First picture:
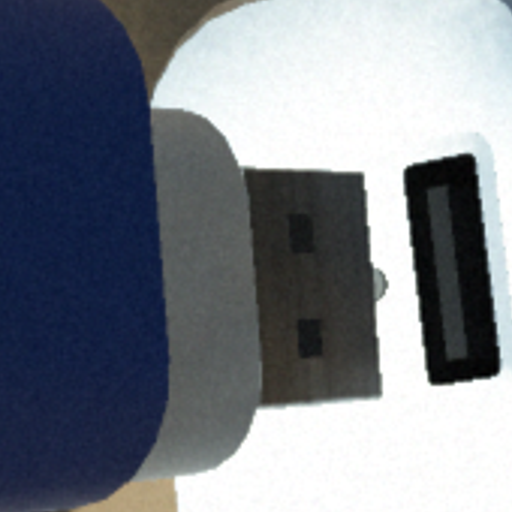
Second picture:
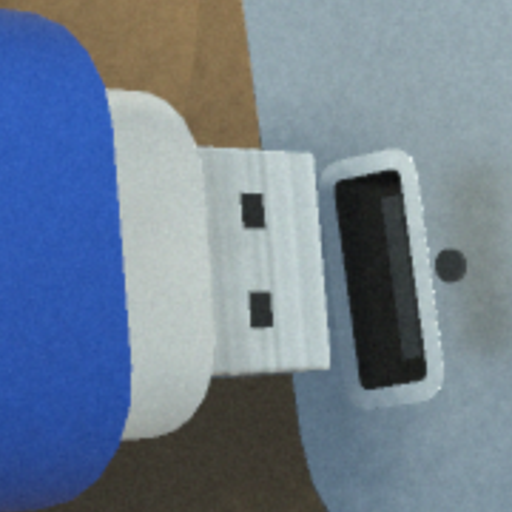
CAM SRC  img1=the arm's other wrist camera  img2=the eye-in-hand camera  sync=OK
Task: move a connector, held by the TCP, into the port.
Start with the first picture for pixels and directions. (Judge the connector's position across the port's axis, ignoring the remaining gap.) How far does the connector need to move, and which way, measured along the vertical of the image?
1.0 mm toward the top
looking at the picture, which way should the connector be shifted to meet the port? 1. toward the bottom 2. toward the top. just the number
2
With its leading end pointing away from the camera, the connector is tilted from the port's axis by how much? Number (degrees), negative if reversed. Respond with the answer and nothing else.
-1
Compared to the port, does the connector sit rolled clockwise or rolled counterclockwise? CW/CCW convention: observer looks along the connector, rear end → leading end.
clockwise
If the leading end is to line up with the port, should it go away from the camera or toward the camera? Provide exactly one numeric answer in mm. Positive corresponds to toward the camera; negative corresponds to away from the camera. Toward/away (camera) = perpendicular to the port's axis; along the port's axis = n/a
0.7
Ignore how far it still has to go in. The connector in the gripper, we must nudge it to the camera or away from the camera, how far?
To the camera, 0.7 mm.
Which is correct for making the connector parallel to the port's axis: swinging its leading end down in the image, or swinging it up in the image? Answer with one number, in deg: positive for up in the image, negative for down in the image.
-1
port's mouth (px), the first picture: [451, 270]
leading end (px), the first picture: [343, 288]
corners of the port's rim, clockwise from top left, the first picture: [401, 165], [475, 150], [503, 376], [427, 389]
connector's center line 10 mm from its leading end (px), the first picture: [211, 291]
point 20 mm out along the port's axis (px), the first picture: [207, 266]
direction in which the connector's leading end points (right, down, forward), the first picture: [0.44, 0.00, 0.90]
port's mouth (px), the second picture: [380, 279]
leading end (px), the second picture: [292, 264]
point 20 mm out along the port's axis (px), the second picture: [134, 288]
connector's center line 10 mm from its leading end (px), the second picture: [168, 264]
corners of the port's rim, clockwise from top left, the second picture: [332, 181], [400, 166], [429, 380], [361, 391]
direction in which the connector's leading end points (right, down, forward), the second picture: [0.44, 0.00, 0.90]
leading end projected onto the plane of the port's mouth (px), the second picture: [390, 262]
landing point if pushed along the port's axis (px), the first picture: [440, 288]
